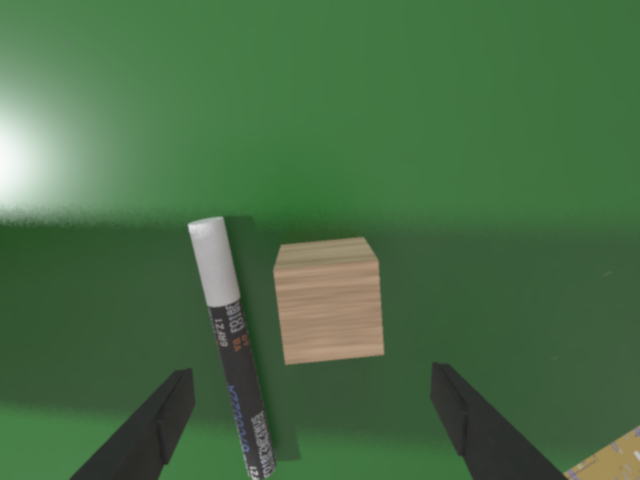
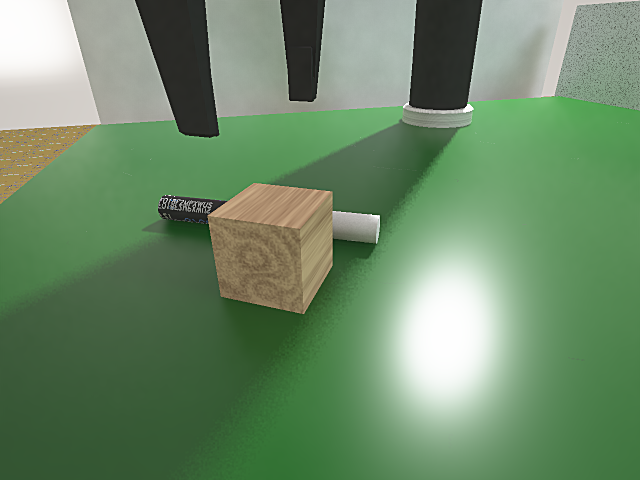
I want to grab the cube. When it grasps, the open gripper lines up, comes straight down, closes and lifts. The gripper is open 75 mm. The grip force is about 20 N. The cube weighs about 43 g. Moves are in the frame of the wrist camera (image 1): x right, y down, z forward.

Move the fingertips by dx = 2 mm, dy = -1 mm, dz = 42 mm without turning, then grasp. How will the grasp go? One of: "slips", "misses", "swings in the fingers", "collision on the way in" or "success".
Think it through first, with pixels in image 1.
Open fingertips: (230, 344) and (405, 340)
Their height above the table: 36 mm
Way in: clear.
The fingers overlap it by 5 mm from their tips.
Width at the pads: 41 mm
Once gripped, the pads press on it head-on.
Weight: about 43 g
Center of mass: (327, 295), 16 mm horizontally from the middle of where it's gripped
The pads can hold that.
Answer: success

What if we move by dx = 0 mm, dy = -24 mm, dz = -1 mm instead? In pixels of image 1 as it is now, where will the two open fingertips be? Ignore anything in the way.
(193, 309) and (431, 304)

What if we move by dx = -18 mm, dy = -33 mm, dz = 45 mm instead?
(188, 270) and (360, 267)

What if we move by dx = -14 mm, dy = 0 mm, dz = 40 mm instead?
(192, 349) and (370, 345)

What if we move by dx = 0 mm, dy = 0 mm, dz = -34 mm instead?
(144, 443) and (473, 434)
